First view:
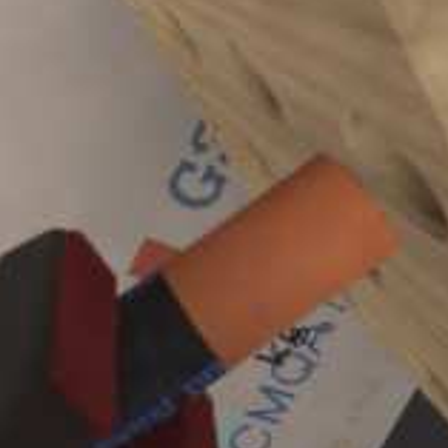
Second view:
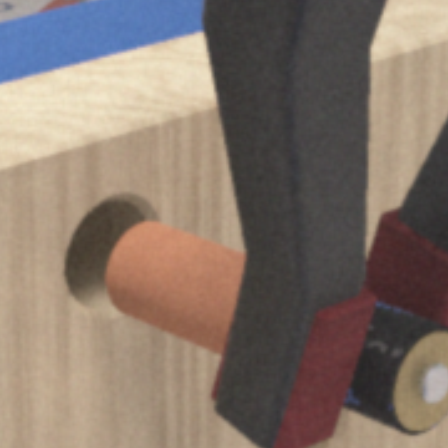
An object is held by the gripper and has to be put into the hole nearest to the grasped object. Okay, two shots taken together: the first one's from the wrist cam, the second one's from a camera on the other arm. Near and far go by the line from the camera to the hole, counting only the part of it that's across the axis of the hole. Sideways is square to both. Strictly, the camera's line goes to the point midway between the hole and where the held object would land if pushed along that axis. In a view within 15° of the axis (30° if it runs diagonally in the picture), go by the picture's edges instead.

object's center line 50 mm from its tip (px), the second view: (429, 381)
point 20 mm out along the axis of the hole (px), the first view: (255, 270)
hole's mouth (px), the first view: (390, 173)
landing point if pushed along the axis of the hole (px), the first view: (390, 176)
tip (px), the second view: (140, 267)
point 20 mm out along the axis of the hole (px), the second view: (215, 297)
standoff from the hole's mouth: 5 mm
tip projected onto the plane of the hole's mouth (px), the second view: (117, 258)
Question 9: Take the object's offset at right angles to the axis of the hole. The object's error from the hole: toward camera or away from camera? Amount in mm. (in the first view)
Away from camera, 1 mm.
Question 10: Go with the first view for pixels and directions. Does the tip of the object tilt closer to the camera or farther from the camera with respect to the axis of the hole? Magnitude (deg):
0°
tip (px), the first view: (358, 199)
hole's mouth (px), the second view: (114, 257)
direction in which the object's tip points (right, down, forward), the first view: [0.82, -0.57, 0.03]
